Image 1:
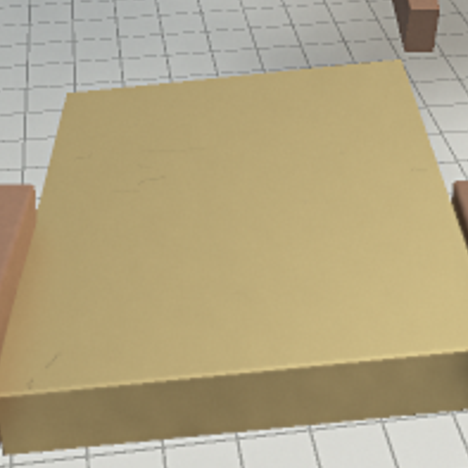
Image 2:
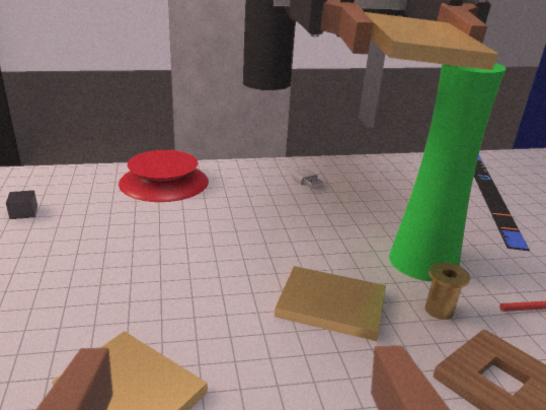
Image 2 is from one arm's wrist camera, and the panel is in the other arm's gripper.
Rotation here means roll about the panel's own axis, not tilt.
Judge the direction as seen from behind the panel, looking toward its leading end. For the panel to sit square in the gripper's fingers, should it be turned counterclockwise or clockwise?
Clockwise
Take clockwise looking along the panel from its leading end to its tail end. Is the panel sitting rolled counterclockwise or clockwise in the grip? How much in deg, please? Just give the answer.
5.3° clockwise
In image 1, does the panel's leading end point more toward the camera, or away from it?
Away
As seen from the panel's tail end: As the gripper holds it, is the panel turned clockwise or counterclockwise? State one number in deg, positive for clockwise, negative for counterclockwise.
-5.3
